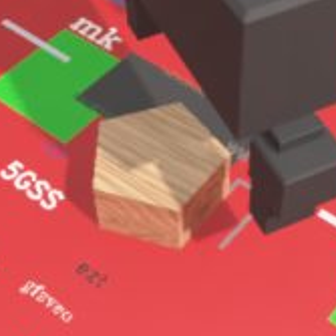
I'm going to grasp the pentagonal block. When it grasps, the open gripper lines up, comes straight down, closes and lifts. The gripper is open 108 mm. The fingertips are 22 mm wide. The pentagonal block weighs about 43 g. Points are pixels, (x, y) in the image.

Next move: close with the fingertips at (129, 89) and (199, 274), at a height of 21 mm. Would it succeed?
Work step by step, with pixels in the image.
Way in: clear.
The fingers overlap it by 8 mm from their tips.
Width at the pads: 57 mm
Once gripped, the pads press on it head-on.
Weight: about 43 g
Center of mass: (157, 174), 2 mm horizontally from the middle of where it's gripped
The pads can hold that.
Answer: Yes.
